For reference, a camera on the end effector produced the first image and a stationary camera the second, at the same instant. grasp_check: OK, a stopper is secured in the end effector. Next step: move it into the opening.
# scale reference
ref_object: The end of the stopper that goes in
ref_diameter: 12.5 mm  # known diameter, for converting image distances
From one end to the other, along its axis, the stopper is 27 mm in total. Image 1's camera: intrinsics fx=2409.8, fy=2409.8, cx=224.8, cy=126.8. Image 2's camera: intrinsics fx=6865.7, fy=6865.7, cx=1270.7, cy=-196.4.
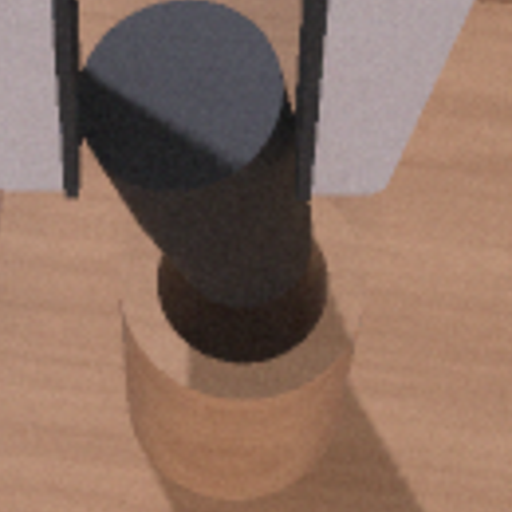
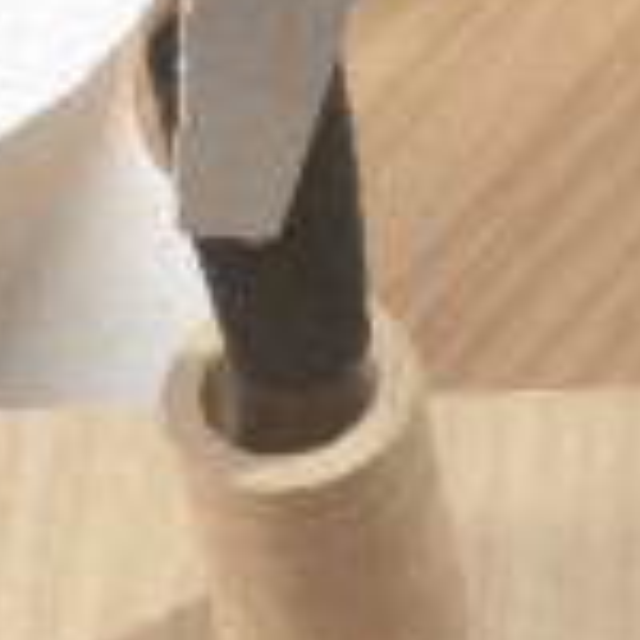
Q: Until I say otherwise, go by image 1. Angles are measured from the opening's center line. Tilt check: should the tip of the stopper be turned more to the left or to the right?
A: left
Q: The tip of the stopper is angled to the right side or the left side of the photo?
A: It is angled to the right side.
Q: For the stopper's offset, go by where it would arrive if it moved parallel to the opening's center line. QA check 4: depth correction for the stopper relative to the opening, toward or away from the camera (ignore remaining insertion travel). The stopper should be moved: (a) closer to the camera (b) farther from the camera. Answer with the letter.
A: a
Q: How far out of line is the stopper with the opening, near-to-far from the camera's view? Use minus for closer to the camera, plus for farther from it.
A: +1.4 mm
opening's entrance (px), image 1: (242, 281)
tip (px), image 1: (245, 241)
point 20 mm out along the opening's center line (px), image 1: (250, 181)
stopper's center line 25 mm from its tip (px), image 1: (184, 106)
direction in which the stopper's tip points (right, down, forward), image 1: [0.16, 0.39, 0.91]
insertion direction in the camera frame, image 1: [-0.02, 0.39, 0.92]
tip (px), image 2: (300, 343)
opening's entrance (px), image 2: (289, 386)
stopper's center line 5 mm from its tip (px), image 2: (289, 289)
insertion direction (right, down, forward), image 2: [0.05, 0.69, 0.73]
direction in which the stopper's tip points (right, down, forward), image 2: [0.06, 0.80, 0.59]
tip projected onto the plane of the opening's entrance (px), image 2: (309, 384)
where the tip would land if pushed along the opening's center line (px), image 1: (243, 263)
